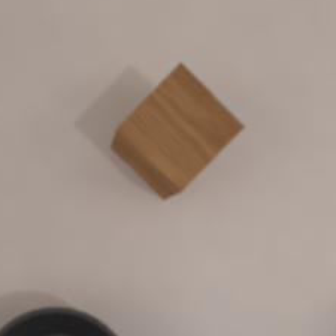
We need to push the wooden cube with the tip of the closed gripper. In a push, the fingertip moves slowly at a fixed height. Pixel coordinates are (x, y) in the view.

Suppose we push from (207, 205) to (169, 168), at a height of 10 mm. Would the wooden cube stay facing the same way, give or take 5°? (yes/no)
no
